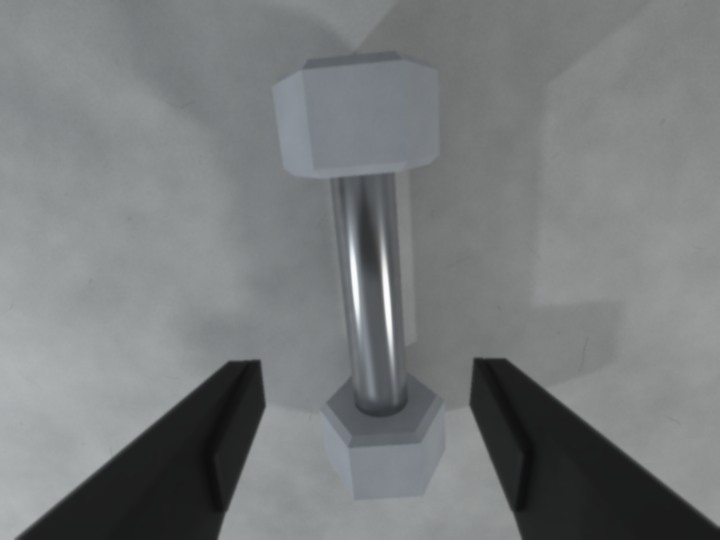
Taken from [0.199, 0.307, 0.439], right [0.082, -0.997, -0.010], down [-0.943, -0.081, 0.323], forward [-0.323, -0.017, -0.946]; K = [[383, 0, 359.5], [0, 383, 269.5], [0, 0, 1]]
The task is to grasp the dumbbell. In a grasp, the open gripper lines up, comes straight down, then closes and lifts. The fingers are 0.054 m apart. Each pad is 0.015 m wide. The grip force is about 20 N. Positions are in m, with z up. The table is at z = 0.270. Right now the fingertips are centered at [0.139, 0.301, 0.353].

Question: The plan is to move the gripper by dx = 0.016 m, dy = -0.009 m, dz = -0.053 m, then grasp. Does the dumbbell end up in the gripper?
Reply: No.
